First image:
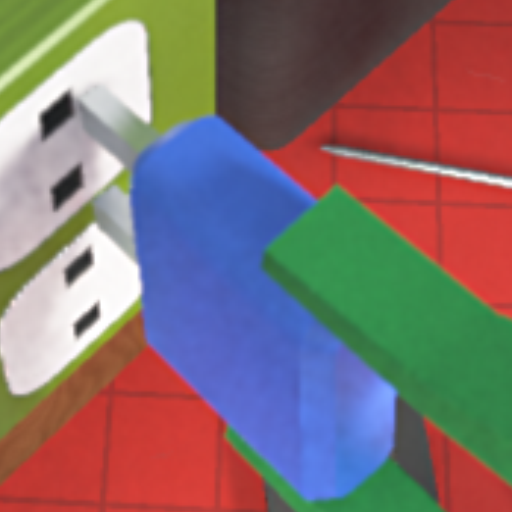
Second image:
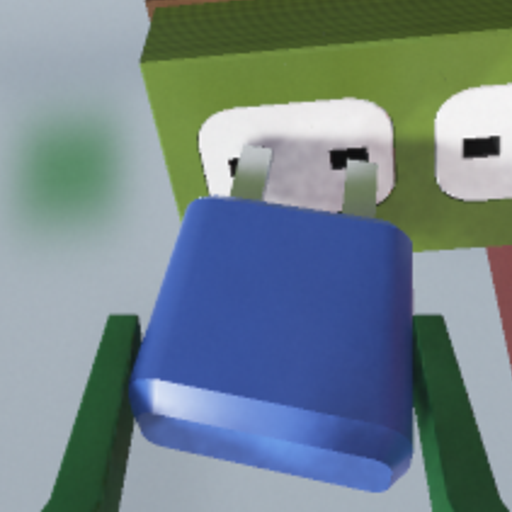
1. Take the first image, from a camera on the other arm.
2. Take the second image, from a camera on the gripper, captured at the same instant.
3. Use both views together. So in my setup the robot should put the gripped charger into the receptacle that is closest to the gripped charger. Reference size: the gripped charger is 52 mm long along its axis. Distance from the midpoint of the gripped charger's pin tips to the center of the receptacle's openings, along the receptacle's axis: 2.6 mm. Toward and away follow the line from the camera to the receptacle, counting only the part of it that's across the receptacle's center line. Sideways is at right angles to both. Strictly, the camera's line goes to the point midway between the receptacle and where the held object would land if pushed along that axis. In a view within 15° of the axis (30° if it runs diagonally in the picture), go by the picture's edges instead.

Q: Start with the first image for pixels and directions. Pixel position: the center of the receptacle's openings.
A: [62, 152]
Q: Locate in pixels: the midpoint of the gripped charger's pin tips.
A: [96, 155]
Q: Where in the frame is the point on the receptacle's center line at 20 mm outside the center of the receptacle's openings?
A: [165, 250]
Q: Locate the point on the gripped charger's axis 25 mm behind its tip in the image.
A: [218, 267]
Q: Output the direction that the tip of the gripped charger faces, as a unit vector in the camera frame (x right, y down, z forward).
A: [-0.64, -0.49, 0.59]
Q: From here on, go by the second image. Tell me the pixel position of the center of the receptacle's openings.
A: [298, 162]
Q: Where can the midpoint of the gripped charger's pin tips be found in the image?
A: [309, 158]
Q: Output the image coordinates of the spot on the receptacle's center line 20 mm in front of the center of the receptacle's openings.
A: [301, 246]
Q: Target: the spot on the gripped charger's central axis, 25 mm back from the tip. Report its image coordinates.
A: [290, 273]
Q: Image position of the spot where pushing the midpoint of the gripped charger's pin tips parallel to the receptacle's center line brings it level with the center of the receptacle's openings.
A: [309, 149]
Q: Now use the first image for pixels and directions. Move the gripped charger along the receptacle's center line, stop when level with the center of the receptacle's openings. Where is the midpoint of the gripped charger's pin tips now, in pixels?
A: [83, 143]
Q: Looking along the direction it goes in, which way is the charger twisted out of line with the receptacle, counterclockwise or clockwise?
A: It's twisted 6.5° clockwise out of line.
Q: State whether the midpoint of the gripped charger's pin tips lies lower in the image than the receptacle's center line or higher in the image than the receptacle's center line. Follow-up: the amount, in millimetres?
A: 2.9 mm higher
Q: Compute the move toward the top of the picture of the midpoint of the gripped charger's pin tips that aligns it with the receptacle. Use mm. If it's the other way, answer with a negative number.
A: -2.9
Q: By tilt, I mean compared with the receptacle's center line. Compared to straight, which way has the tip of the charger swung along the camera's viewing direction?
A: Away from the camera
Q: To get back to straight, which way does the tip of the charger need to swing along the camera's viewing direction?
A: Toward the camera
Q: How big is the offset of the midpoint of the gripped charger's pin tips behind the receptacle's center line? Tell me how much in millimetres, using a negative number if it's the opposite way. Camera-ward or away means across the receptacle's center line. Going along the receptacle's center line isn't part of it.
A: 3.6
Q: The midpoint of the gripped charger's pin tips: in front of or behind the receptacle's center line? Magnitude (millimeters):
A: 3.6 mm behind
